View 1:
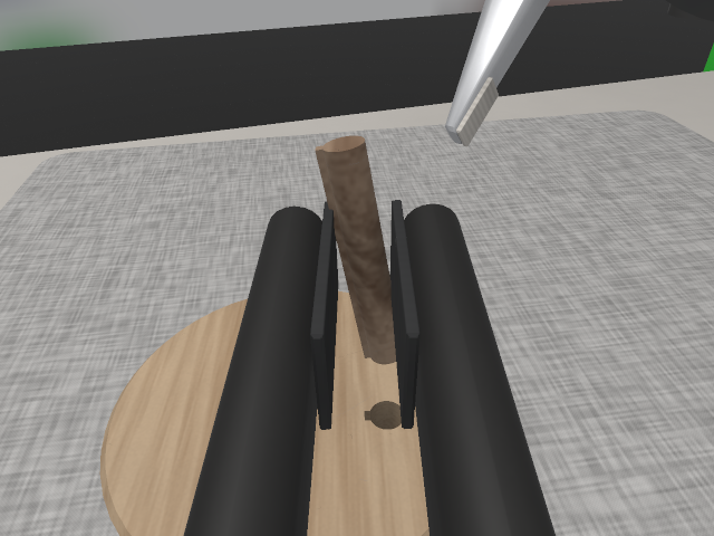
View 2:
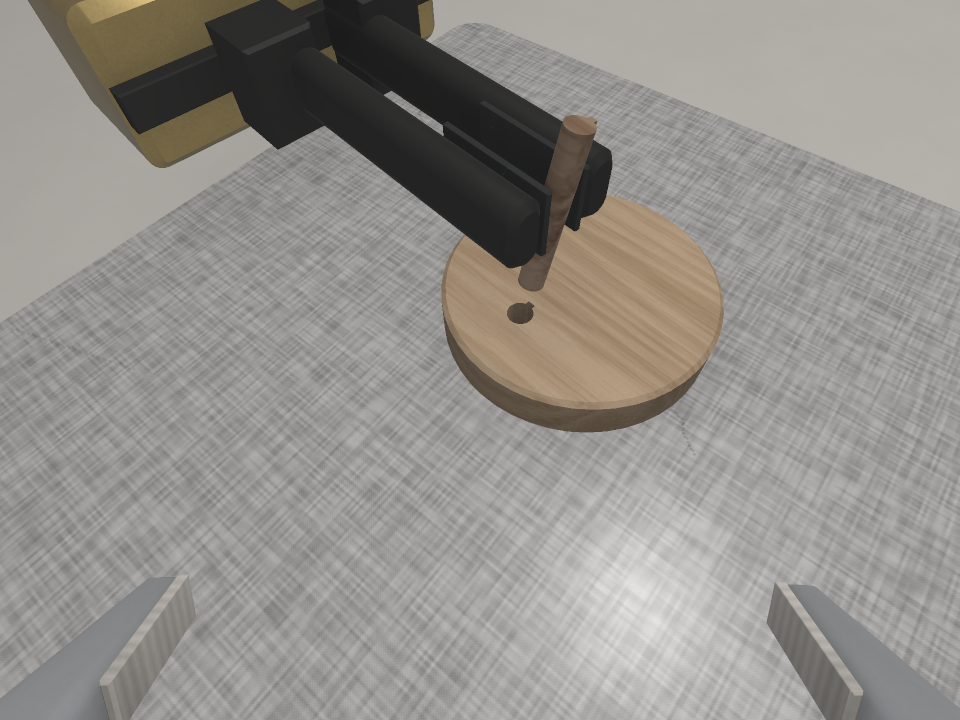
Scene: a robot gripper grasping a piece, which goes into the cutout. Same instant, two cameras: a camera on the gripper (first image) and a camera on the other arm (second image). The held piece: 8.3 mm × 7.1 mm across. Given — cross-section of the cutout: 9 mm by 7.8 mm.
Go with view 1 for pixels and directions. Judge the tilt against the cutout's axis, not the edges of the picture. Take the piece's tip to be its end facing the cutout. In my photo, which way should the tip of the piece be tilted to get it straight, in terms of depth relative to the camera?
Away from the camera
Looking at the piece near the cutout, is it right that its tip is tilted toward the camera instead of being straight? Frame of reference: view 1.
Yes
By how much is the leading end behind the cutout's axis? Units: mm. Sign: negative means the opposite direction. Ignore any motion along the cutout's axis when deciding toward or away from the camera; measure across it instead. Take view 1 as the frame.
3
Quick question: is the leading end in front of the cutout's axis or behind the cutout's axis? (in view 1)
behind
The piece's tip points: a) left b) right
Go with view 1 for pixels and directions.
b
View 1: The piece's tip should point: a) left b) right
a
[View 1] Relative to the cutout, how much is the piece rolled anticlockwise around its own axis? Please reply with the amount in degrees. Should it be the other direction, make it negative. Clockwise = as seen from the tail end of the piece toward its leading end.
-2
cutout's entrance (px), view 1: (386, 414)
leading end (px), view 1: (386, 352)
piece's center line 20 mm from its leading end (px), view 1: (370, 274)
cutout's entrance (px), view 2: (520, 313)
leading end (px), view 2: (531, 281)
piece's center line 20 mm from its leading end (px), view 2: (549, 223)
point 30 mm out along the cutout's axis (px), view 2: (524, 239)
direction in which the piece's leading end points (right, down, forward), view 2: [-0.15, 0.59, 0.79]
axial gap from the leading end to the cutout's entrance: 17 mm
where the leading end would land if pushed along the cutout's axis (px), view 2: (528, 319)
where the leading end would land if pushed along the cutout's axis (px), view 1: (385, 403)
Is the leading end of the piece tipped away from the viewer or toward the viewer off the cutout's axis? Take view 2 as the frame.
toward
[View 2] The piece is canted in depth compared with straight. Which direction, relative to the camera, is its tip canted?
Toward the camera
